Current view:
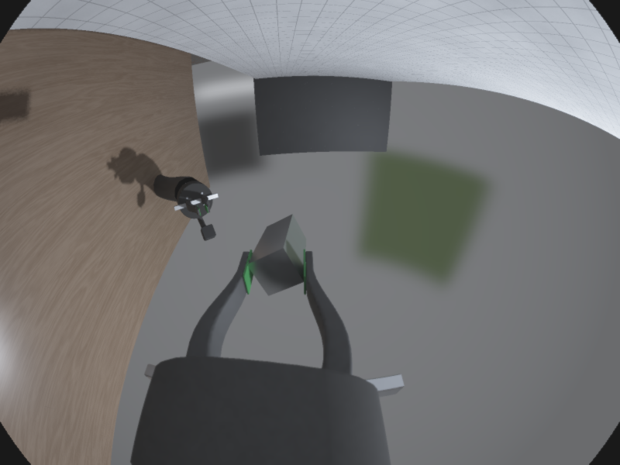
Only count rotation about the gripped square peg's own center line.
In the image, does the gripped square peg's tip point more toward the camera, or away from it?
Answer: Away

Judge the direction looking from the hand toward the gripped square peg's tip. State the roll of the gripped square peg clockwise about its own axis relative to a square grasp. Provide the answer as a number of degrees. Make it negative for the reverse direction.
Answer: -26

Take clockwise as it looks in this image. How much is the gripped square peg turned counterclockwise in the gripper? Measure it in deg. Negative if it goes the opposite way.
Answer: 26

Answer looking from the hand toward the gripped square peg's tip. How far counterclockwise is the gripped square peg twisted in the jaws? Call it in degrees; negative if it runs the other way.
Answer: 26

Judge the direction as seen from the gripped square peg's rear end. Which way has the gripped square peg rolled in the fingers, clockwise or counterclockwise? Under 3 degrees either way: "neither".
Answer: Counterclockwise
